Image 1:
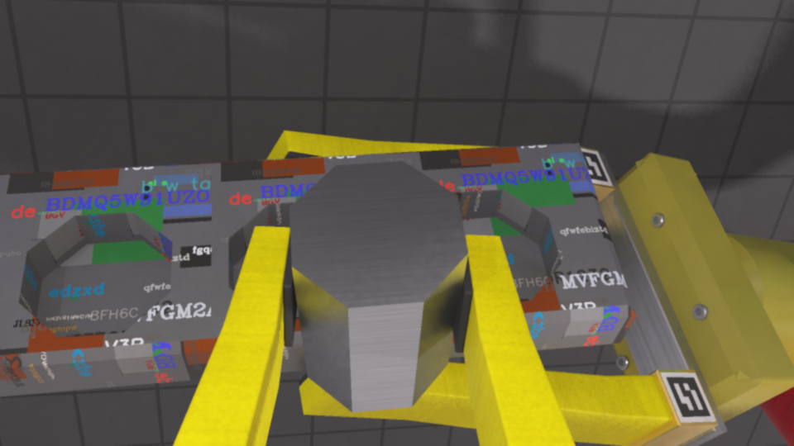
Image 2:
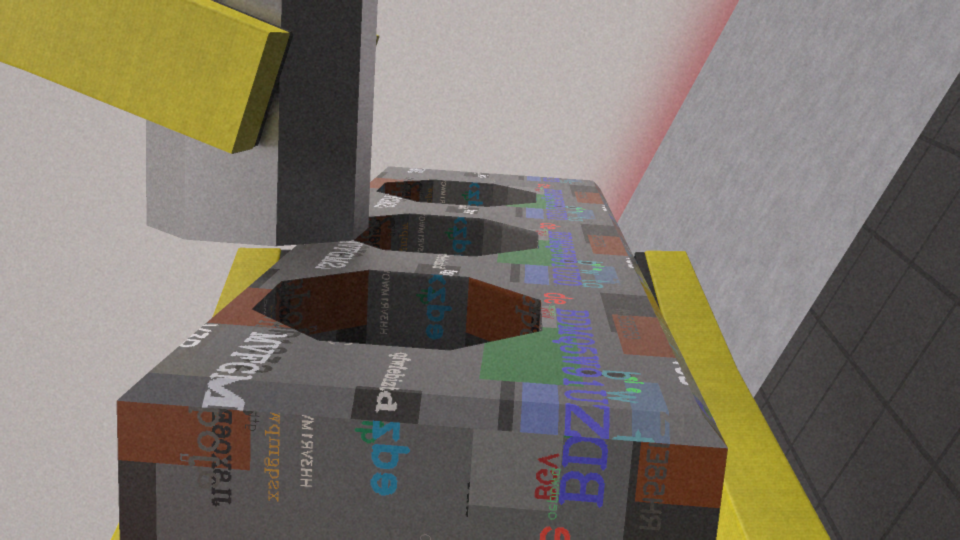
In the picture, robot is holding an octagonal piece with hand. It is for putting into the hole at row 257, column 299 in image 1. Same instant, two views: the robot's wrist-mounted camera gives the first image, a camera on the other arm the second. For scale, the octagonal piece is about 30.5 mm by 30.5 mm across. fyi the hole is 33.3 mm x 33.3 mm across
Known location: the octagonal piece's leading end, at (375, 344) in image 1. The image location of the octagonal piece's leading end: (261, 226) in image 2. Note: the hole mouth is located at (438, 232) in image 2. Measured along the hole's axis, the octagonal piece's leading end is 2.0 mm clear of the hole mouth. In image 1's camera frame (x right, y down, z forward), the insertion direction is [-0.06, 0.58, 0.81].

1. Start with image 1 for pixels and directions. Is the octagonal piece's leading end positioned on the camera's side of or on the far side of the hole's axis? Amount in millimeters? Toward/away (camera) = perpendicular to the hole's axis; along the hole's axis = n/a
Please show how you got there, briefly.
Image 1: leading end at (375, 344), hole at (299, 257)
Image 2: leading end at (261, 226), hole at (438, 232)
Let g be the gap along the axis, d the offset away from image 1's camera, and s the offset to the right in image 1
s ≈ 17.4 mm
In image 1 it looks -20.4 mm out along the axis: 0.55 g + 0.83 d - 0.07 s = -20.4
In image 2 it looks -0.6 mm out along the axis: 0.98 g - 0.03 d - 0.19 s = -0.6
Solving: g = 2.0 mm, d = -24.4 mm
Answer: 24.4 mm to the camera's side

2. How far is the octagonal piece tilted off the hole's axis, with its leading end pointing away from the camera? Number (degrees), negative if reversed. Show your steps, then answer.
Leading end at (375, 344)
30 mm back along its center line: (376, 273)
If it were straight, that would be at (381, 272)
The difference has a component of 0.5 px towards the camera
At about 4.44 px/mm, that's 0.5 / 4.44 = 0.1 mm
Its rear end leans asin(0.1 / 30) = 0° that way
Answer: 0

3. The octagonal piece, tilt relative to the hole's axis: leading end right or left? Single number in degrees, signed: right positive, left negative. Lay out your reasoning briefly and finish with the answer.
Leading end at (375, 344)
30 mm back along its center line: (376, 273)
If it were straight, that would be at (381, 272)
The difference has a component of 5.1 px left
At about 5.23 px/mm, that's 5.1 / 5.23 = 1.0 mm
Its rear end leans asin(1.0 / 30) = 2° that way, so its leading end points right
Answer: 2
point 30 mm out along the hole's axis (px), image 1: (294, 179)
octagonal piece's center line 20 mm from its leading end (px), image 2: (264, 92)
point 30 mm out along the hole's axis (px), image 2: (448, 48)
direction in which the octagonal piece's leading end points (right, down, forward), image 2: [-0.06, 0.98, 0.19]
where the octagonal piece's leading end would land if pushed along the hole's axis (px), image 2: (261, 239)
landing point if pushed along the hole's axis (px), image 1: (375, 348)
